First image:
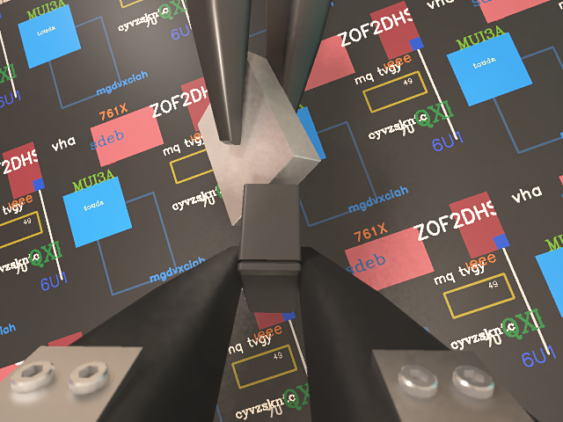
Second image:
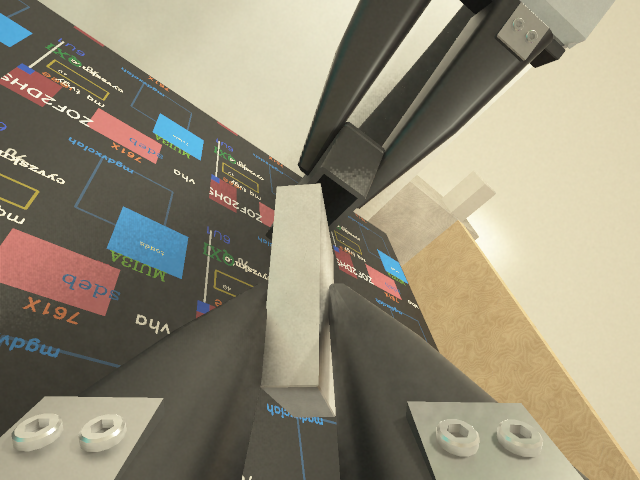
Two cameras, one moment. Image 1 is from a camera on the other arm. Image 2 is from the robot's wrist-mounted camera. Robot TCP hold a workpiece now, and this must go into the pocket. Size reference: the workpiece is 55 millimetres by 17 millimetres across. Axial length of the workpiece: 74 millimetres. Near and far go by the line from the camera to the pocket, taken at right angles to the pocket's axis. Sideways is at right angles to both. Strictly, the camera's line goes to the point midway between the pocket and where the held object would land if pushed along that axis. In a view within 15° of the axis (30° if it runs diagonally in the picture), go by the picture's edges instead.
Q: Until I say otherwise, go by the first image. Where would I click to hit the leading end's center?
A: (273, 195)
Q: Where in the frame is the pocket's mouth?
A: (272, 219)
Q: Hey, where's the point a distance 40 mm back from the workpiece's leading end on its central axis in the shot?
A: (248, 136)
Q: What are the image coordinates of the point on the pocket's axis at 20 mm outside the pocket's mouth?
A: (273, 184)
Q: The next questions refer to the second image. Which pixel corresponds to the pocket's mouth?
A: (310, 219)
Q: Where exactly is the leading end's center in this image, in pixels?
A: (308, 224)
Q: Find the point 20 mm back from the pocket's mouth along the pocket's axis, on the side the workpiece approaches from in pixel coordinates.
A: (294, 249)
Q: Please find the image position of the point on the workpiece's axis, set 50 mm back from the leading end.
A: (305, 334)
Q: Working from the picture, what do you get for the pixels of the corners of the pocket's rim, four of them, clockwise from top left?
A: (323, 173), (358, 198), (299, 255), (271, 236)
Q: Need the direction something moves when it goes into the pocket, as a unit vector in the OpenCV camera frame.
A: [0.33, -0.69, 0.64]
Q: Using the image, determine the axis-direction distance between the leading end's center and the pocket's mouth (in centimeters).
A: 0.92 cm
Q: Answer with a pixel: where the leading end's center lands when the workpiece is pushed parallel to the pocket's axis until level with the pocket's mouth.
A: (315, 211)
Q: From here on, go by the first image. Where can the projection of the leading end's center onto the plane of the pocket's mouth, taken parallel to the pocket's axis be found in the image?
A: (273, 212)
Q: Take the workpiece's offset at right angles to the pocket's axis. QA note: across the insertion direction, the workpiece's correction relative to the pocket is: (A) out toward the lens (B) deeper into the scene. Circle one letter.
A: B
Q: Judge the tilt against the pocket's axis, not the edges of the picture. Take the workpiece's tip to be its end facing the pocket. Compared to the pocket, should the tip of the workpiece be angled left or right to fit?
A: Left.
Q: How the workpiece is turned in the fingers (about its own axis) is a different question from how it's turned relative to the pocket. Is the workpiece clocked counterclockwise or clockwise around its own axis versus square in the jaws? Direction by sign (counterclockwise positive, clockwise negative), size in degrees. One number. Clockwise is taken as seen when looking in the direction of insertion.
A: +8
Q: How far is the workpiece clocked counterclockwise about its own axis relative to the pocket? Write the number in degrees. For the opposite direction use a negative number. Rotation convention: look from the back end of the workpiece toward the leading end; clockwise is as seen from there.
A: +36
